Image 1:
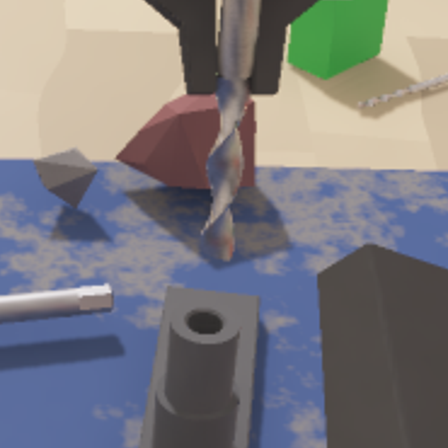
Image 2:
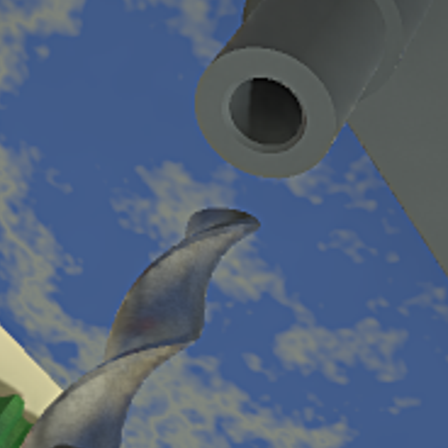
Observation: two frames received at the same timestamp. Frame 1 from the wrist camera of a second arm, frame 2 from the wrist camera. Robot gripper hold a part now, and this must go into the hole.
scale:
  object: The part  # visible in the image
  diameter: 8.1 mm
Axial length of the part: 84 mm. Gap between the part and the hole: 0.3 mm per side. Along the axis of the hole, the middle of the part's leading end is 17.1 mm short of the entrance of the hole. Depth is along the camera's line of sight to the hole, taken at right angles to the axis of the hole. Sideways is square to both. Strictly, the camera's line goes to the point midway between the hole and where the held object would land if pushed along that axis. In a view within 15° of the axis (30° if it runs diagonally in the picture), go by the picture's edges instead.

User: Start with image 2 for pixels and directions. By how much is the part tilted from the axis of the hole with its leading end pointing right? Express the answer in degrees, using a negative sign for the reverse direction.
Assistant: 0
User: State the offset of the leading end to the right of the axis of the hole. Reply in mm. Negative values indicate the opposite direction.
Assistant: 3.0
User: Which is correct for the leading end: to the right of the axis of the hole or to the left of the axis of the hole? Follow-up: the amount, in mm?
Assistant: 3.0 mm right
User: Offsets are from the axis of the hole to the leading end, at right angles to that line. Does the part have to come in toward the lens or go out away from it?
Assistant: in
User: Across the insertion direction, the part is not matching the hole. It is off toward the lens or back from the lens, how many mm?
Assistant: Back from the lens, 2.2 mm.
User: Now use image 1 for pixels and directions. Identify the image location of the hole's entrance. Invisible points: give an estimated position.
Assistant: (205, 321)
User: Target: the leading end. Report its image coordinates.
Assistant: (215, 253)
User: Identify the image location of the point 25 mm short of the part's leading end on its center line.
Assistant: (225, 159)
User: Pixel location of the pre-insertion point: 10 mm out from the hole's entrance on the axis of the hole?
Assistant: (208, 287)
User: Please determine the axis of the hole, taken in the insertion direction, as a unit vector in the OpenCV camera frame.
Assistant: [-0.07, 0.86, 0.51]
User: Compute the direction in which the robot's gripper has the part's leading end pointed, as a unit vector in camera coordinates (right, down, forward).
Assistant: [-0.07, 0.86, 0.51]
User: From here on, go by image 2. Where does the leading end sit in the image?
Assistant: (223, 222)
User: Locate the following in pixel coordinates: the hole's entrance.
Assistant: (263, 114)
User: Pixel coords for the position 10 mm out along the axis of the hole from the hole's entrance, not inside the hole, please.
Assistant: (233, 158)
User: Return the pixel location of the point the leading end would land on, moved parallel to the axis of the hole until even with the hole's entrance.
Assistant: (276, 143)
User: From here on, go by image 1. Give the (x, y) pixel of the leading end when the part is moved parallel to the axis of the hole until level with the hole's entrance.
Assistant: (209, 312)
